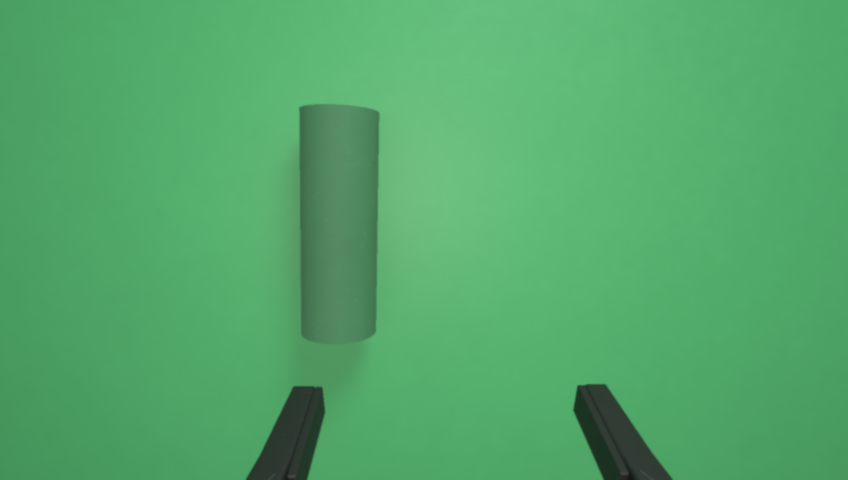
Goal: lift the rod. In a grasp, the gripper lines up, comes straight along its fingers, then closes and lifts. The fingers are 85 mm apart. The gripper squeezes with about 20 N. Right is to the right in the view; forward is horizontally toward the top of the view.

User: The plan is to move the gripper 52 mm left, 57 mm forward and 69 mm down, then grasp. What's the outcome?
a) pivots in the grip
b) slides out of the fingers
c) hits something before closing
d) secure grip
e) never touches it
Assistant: d

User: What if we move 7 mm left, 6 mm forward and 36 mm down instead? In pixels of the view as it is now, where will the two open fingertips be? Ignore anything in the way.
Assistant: (325, 343) and (528, 342)
